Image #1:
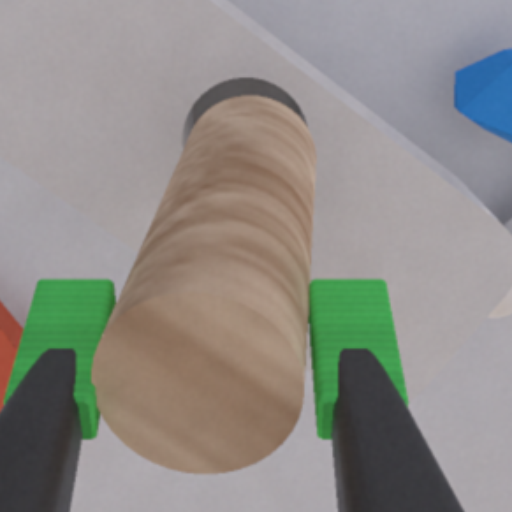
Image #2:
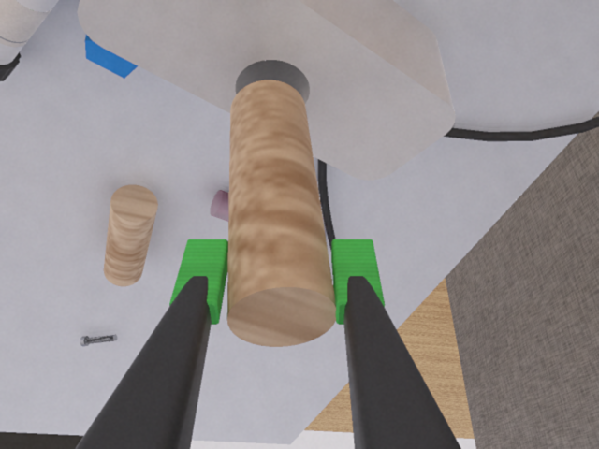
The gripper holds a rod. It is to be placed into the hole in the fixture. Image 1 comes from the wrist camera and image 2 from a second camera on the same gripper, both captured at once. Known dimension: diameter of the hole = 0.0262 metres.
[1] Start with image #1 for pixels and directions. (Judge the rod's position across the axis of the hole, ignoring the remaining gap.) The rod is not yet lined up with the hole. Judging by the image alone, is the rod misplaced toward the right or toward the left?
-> Toward the right
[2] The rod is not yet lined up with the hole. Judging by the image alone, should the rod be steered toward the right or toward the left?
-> Toward the left
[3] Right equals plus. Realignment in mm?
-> -1.0 mm
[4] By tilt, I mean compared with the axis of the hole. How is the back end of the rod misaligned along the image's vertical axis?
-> Tilted down
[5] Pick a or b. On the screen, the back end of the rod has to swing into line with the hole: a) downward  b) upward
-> b
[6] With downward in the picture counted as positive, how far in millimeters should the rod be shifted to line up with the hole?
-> -1.1 mm
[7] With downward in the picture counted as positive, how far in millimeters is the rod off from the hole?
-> +1.1 mm
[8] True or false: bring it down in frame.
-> False
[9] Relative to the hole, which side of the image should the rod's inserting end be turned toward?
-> Left
